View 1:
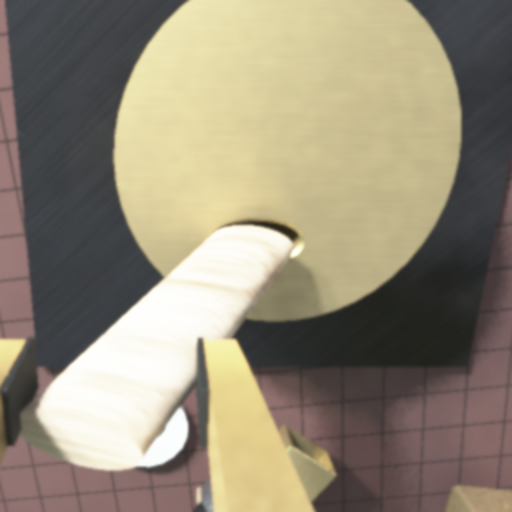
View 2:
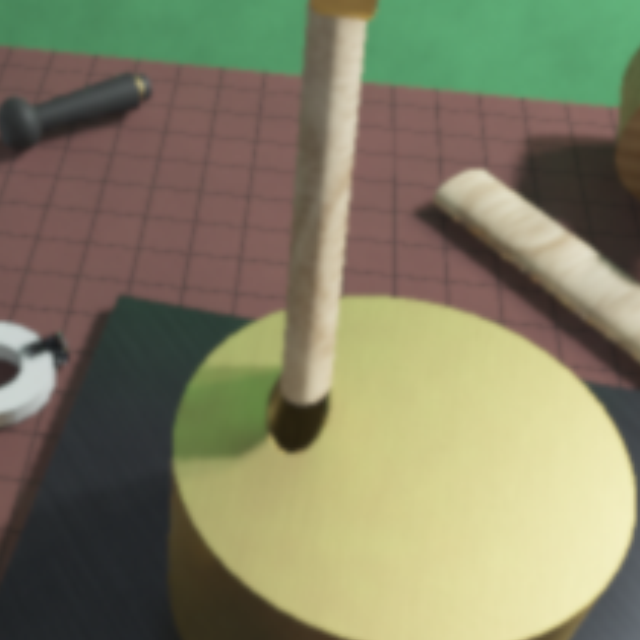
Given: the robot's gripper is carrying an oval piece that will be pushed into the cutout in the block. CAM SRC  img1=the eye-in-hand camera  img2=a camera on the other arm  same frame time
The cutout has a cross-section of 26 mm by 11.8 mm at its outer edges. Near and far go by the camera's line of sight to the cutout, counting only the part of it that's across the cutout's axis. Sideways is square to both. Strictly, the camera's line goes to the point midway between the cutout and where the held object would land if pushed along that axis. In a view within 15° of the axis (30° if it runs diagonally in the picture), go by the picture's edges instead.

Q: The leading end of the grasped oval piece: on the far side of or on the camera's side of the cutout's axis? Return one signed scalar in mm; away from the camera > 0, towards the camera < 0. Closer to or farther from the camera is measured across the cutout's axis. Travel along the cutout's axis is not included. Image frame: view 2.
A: 2
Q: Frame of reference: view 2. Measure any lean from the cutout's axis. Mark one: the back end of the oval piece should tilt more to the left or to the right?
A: right
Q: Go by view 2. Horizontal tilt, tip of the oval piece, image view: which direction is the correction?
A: Left
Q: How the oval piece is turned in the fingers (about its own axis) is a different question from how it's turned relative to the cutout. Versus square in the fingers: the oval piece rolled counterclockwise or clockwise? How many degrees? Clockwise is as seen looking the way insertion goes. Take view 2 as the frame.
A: 1° counterclockwise
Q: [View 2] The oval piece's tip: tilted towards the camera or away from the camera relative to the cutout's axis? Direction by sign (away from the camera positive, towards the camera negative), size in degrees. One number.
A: -23
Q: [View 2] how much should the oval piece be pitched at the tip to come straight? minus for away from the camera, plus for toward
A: -23°
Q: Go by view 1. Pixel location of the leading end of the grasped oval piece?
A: (251, 244)
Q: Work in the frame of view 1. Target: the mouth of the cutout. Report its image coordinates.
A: (256, 241)
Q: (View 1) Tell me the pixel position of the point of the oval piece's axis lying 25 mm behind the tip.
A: (223, 276)
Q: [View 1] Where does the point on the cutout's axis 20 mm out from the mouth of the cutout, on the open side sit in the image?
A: (265, 259)
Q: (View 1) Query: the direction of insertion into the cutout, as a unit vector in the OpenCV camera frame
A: [0.02, -0.41, 0.91]
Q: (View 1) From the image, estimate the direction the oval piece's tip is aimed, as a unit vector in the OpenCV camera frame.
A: [0.40, -0.47, 0.79]
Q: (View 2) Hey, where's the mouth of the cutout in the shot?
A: (298, 406)
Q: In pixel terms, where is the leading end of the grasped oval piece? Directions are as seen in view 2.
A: (305, 381)
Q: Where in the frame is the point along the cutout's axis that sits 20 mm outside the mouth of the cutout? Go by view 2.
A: (310, 338)
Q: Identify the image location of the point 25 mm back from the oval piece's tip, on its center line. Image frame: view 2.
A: (315, 264)
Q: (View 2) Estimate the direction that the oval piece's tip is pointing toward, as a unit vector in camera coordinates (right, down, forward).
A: [-0.02, 0.87, 0.49]
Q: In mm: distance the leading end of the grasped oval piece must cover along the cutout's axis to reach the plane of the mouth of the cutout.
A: 6 mm
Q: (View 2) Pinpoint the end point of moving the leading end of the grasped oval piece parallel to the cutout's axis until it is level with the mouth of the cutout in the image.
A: (302, 399)
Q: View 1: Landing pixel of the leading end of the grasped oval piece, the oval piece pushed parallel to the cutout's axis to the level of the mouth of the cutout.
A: (249, 239)
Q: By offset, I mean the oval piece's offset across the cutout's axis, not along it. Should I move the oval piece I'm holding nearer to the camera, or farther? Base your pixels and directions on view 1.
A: I should move it farther.
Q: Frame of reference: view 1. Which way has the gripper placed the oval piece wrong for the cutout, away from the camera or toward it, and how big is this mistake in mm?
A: Toward the camera, 1 mm.
